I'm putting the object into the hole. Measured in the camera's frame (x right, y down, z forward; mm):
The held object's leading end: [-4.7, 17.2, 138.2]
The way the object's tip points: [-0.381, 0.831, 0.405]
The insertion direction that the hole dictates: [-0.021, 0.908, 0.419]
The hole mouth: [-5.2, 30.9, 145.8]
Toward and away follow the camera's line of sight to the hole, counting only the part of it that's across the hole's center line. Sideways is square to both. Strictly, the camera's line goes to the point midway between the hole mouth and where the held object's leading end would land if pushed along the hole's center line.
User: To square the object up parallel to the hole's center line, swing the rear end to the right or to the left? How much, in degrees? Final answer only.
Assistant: left, 21 degrees

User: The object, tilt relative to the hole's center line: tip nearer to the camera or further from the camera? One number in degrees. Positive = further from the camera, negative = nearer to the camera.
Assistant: +2

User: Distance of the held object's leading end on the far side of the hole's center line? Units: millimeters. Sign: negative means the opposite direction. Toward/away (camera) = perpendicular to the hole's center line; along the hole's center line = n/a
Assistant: -1
